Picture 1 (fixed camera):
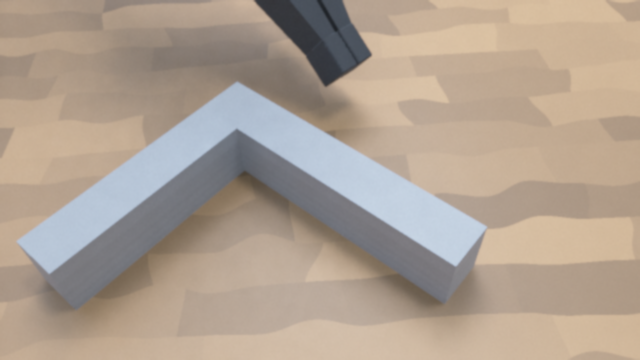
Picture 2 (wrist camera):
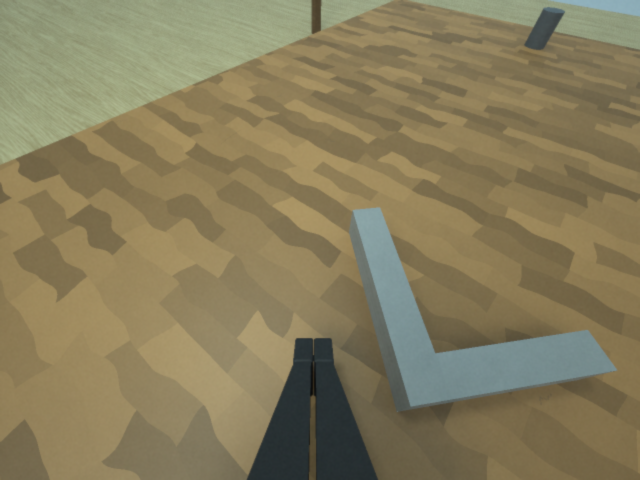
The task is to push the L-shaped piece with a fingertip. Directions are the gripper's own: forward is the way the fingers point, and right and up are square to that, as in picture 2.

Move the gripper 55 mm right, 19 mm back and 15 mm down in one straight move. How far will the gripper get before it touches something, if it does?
About 32 mm

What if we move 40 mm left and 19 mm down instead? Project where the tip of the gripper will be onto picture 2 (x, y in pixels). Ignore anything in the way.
[228, 389]

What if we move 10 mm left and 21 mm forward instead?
[295, 327]

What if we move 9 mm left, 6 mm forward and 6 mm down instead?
[294, 356]

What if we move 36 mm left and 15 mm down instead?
[234, 381]

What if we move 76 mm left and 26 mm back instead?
[95, 405]
